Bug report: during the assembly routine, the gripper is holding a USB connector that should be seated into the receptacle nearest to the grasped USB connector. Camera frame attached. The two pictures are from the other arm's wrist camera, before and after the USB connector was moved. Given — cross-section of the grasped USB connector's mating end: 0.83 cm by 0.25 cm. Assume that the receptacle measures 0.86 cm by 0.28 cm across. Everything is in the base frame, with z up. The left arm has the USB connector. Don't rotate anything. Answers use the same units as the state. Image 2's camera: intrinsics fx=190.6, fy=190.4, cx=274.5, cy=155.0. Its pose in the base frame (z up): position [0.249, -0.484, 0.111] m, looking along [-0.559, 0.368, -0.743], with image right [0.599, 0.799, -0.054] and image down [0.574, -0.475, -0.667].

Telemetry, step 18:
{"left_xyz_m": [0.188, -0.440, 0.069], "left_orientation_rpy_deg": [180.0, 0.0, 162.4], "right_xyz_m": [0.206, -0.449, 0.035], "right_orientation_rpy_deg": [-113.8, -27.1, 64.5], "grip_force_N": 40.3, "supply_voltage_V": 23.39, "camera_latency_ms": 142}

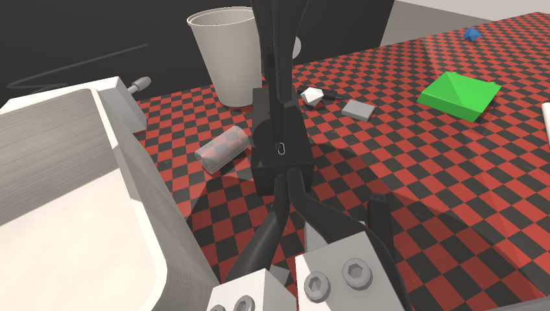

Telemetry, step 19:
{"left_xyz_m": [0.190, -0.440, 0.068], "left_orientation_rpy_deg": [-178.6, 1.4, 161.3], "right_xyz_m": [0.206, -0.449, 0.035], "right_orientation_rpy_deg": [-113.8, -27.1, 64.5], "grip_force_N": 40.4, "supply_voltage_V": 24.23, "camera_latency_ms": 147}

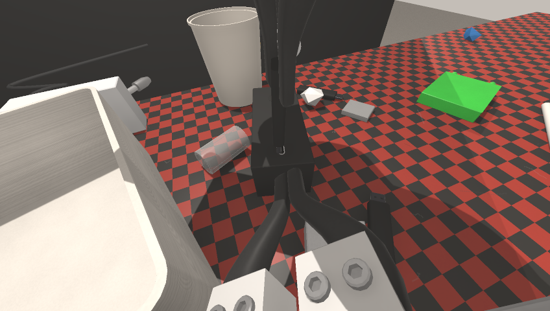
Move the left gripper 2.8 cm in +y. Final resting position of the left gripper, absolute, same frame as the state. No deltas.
[0.190, -0.412, 0.068]
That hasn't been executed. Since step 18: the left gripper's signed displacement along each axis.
[0.002, 0.000, -0.001]
